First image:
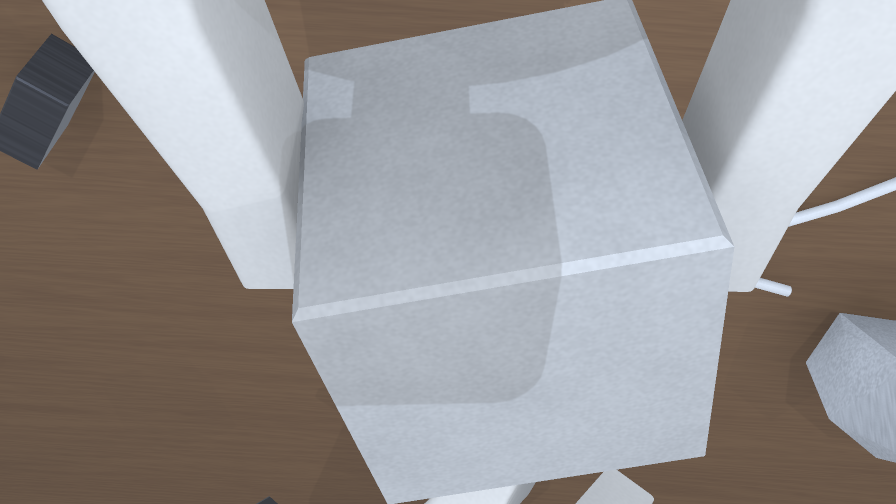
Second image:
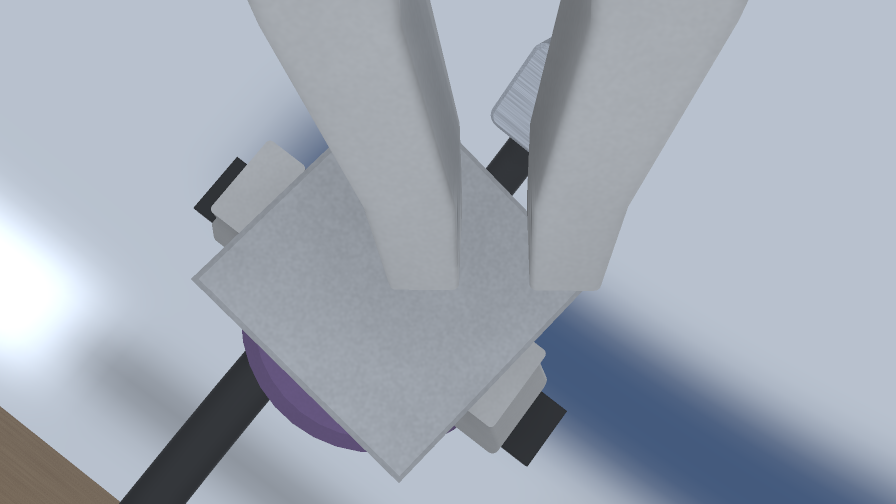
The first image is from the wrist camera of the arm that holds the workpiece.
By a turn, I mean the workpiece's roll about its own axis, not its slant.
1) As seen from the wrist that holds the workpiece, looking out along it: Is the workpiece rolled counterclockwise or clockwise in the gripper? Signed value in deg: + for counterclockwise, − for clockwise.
7
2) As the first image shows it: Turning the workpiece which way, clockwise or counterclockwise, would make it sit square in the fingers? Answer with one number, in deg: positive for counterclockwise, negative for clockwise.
-7
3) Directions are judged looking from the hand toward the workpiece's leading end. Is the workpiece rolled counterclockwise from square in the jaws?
Yes
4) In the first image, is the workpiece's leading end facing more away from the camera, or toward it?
Away
